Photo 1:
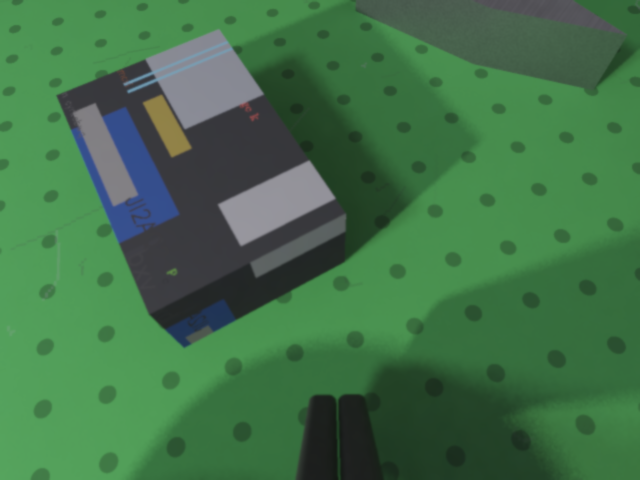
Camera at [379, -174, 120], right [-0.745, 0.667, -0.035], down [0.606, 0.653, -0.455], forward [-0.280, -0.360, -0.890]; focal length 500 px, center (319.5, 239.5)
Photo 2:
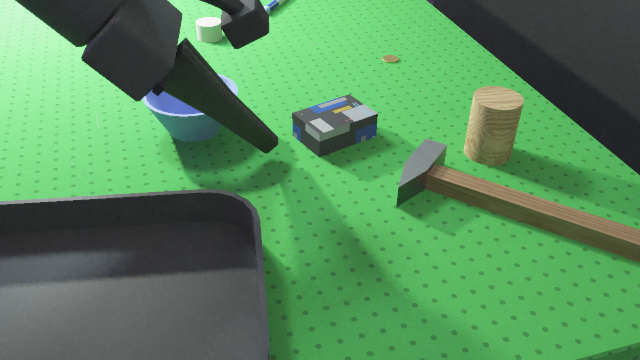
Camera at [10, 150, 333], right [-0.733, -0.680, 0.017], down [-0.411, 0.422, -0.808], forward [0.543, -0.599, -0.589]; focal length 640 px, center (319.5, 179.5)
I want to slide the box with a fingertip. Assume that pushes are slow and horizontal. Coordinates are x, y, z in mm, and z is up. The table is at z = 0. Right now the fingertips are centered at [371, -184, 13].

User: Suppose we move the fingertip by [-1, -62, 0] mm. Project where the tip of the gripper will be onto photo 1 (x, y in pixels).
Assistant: [170, 225]

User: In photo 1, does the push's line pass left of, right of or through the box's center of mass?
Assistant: Left of it

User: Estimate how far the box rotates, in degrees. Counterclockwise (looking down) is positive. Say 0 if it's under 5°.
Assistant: -24

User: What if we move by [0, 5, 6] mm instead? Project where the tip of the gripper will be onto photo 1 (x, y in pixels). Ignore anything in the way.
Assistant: [357, 446]
